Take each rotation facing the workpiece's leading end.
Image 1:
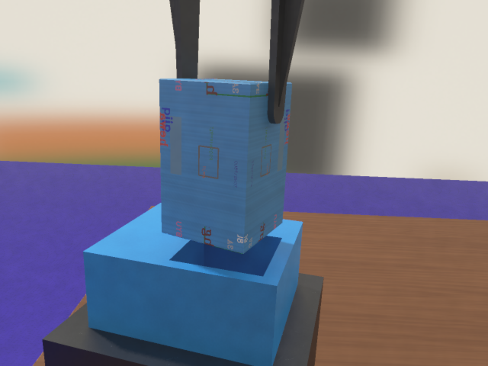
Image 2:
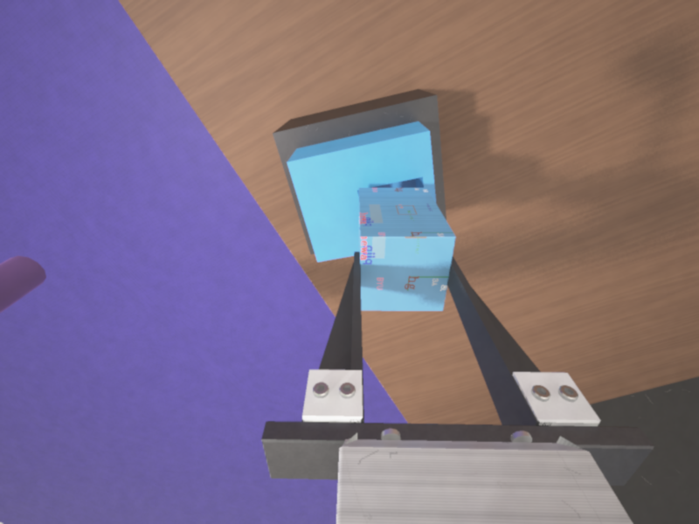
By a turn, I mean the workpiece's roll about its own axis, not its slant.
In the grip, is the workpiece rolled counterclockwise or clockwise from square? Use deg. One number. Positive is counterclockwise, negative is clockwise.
0
